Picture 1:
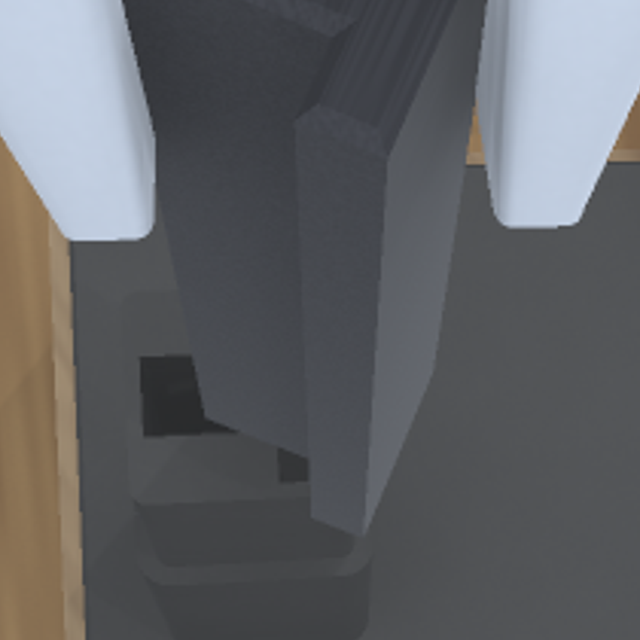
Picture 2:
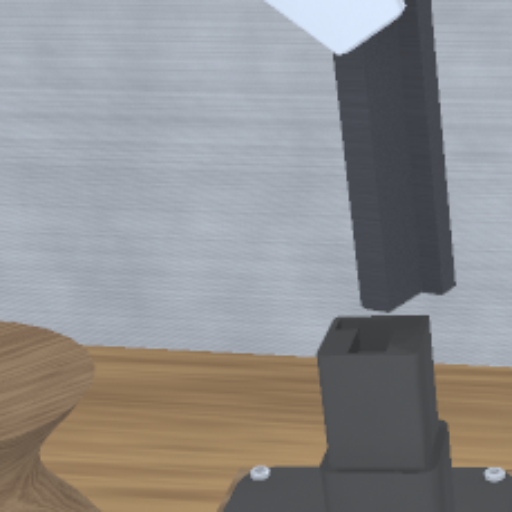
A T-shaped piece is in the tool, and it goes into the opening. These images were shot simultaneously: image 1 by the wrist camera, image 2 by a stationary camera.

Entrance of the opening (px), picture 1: [238, 393]
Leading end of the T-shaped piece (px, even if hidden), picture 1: [310, 421]
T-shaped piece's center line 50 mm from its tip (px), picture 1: [301, 178]
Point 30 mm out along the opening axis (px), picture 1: [217, 269]
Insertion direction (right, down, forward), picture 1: [-0.15, 0.18, 0.97]
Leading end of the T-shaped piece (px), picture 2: [399, 298]
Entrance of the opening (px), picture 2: [374, 334]
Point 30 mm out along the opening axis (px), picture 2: [359, 193]
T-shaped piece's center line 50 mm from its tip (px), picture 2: [374, 56]
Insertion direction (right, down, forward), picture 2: [0.11, 0.92, 0.37]
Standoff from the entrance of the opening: 5.3 mm
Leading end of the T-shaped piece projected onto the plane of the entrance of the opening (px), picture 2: [401, 322]
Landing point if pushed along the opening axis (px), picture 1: [311, 439]

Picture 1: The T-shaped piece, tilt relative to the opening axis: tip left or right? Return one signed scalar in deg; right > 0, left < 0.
0

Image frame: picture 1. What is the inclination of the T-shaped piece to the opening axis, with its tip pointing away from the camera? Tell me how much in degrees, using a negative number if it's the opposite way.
-1

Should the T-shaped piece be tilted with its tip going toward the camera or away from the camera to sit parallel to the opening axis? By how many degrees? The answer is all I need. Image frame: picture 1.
Away, 1°

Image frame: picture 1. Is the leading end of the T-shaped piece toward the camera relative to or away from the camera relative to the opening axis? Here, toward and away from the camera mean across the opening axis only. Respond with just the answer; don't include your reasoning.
Toward

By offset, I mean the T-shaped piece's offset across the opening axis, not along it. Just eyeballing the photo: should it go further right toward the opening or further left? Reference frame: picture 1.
It should go further left.

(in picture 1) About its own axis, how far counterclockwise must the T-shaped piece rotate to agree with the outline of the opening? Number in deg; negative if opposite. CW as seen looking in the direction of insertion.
26

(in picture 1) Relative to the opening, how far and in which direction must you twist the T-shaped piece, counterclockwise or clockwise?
Twist it 26° counterclockwise.

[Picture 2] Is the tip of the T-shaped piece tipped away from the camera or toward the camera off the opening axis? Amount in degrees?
0°

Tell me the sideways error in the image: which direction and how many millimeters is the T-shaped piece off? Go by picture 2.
Right, 5.8 mm

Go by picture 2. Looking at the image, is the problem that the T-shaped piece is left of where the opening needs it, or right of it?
It's right of it.
